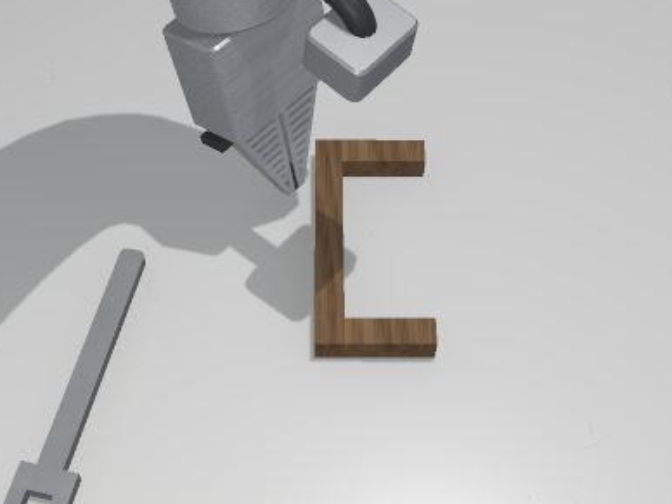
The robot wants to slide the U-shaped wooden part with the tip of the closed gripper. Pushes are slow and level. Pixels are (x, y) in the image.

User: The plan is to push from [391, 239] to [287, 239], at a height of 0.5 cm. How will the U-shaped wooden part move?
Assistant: It slides, and turns counterclockwise by about 5° (seen from above).
